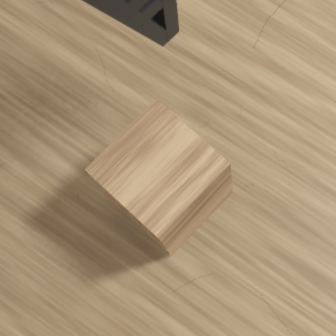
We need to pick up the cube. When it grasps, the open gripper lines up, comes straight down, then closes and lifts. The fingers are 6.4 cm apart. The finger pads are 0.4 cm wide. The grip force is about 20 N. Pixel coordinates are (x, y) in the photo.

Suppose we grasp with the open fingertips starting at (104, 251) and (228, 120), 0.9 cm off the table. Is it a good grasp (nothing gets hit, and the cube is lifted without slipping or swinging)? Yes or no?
Yes
